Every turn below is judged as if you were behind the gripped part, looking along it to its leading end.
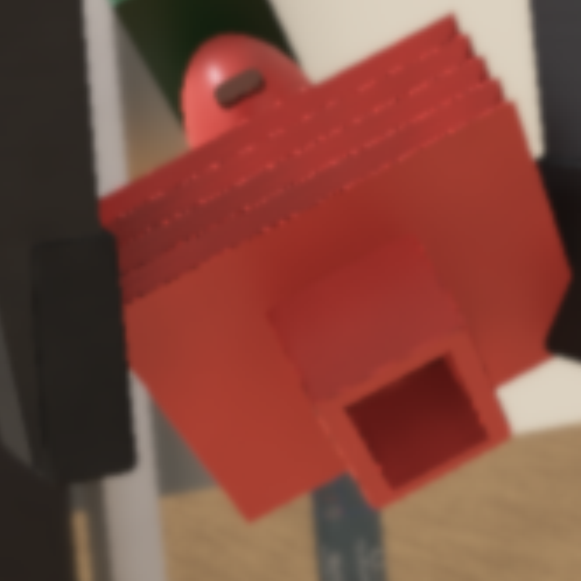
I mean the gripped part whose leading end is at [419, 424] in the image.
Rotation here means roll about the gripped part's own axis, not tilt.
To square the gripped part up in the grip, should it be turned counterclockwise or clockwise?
Counterclockwise
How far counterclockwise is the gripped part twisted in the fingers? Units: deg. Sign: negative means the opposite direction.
-30
